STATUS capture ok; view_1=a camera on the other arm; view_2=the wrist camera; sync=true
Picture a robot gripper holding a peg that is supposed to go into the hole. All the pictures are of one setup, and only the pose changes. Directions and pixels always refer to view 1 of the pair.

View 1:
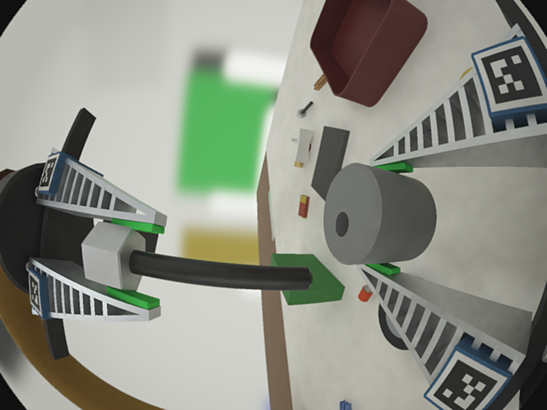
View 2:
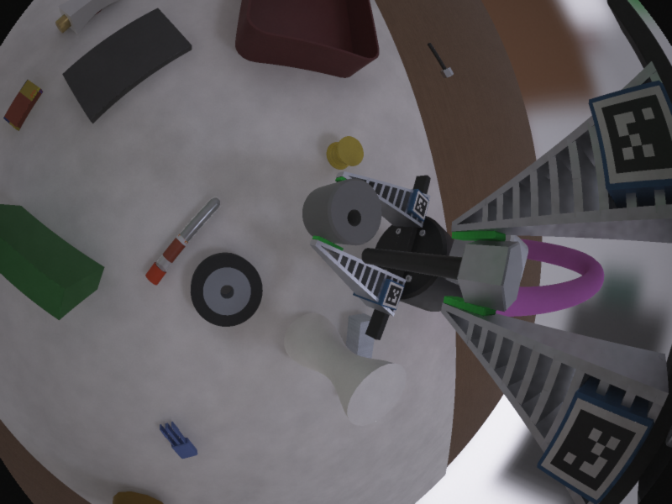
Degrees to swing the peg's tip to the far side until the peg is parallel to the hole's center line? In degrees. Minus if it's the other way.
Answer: 0
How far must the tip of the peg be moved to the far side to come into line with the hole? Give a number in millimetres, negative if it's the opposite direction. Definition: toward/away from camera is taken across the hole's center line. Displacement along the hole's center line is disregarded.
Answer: 1.0
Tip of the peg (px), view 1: [309, 278]
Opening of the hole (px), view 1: [341, 224]
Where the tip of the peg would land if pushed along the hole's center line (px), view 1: [341, 277]

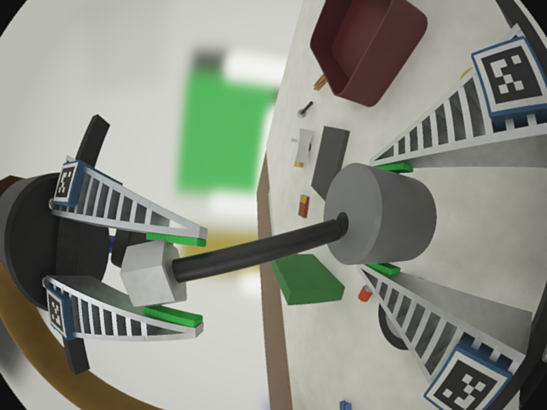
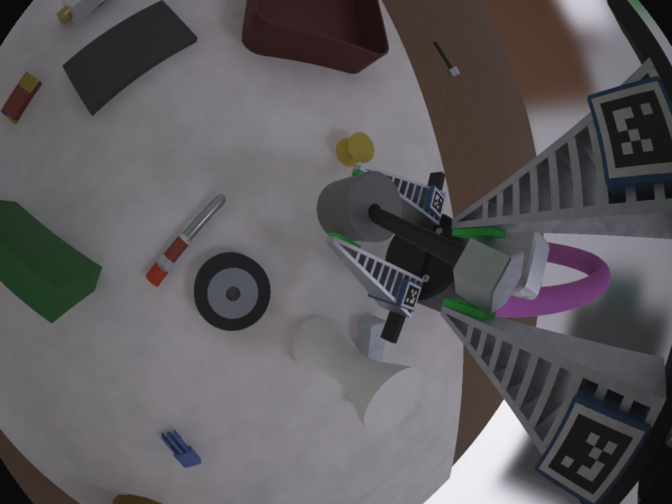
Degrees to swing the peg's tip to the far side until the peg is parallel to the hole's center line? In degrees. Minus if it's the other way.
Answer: -1
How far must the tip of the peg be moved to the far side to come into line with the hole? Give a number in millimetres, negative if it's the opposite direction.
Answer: -0.1
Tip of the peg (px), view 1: [338, 228]
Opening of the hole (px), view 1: [341, 224]
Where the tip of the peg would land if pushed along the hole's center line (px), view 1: [341, 228]

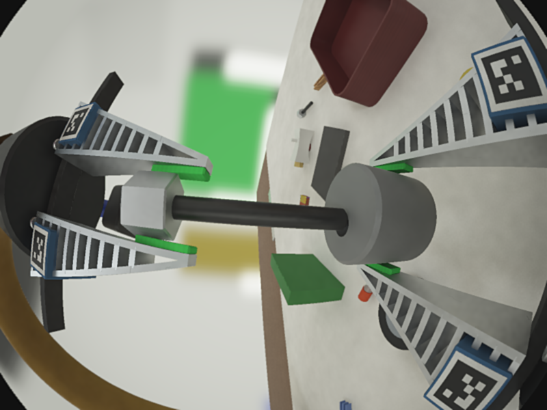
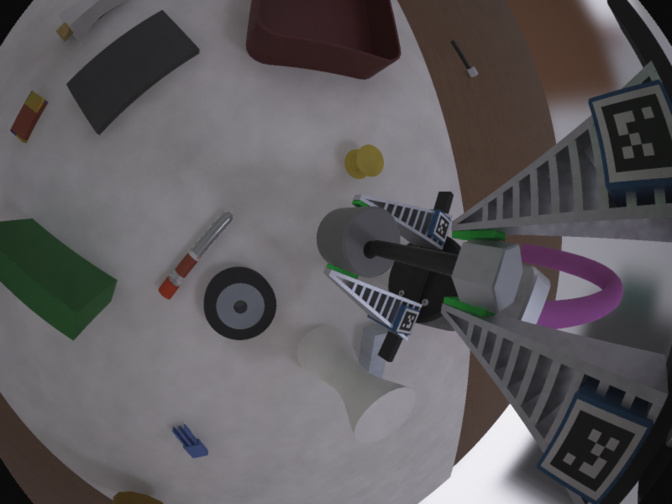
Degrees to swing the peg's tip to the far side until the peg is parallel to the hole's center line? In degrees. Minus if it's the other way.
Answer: 2
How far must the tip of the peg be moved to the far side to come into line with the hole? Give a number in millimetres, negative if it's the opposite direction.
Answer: 1.8
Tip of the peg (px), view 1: [344, 219]
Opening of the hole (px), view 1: [341, 224]
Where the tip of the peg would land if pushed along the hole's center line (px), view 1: [345, 219]

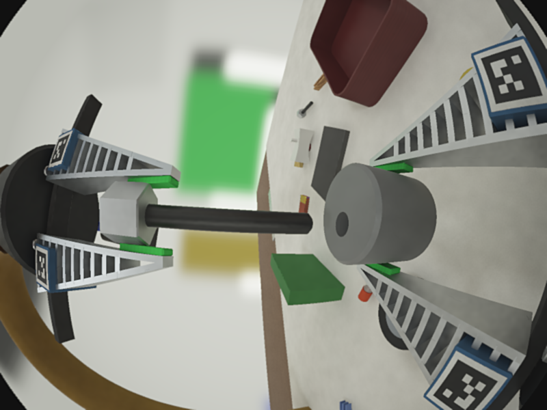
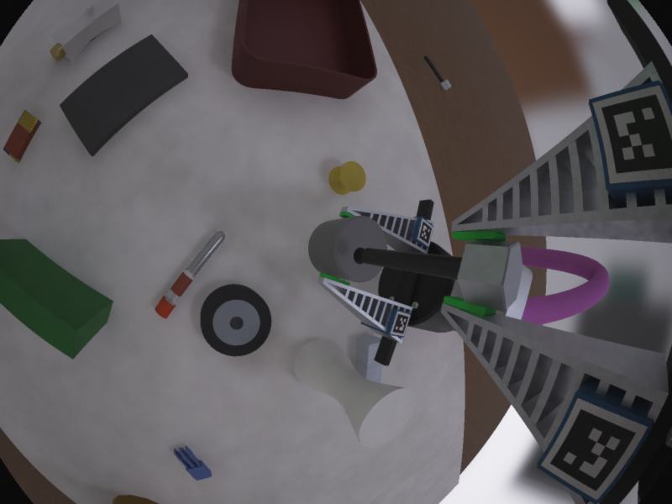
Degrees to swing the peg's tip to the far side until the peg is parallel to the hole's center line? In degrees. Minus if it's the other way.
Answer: -2
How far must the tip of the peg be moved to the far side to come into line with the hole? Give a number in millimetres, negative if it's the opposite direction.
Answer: -4.2
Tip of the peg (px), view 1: [310, 223]
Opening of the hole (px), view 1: [341, 224]
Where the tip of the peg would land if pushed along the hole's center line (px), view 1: [335, 225]

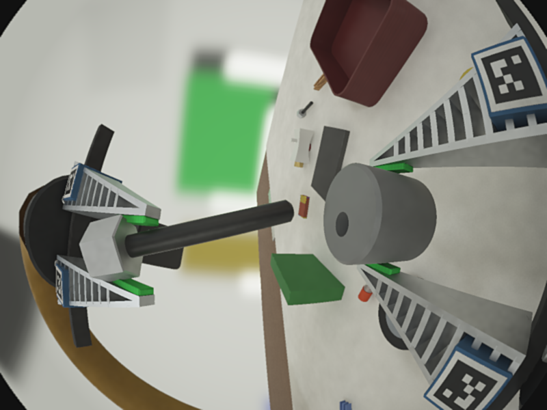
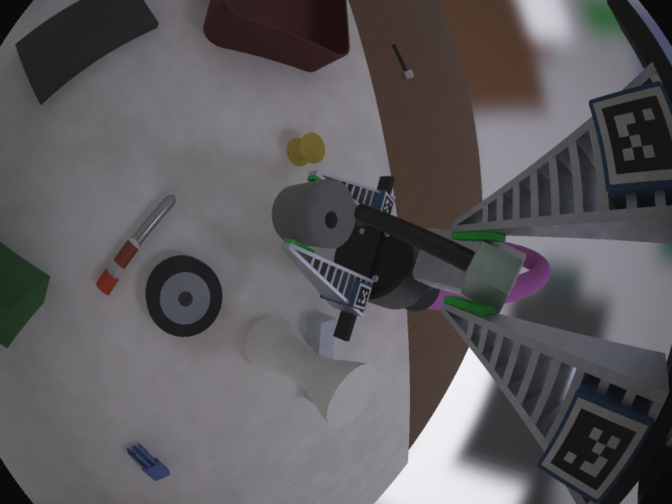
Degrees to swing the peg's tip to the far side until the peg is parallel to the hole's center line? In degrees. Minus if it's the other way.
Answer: -4
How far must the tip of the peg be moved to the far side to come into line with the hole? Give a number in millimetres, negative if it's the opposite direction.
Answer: -2.7
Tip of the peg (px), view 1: [291, 209]
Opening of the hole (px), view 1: [341, 224]
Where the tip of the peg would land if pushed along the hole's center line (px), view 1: [338, 214]
